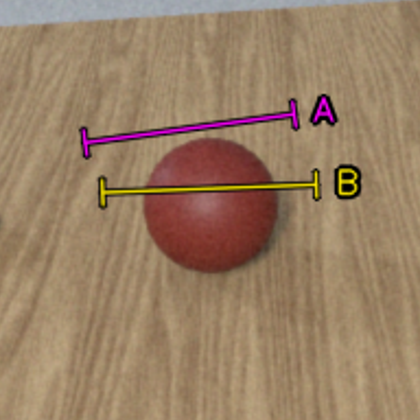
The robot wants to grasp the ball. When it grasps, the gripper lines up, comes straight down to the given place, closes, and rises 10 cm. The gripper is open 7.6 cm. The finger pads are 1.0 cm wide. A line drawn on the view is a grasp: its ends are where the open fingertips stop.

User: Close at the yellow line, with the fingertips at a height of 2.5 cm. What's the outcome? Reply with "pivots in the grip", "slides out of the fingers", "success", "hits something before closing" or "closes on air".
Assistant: success
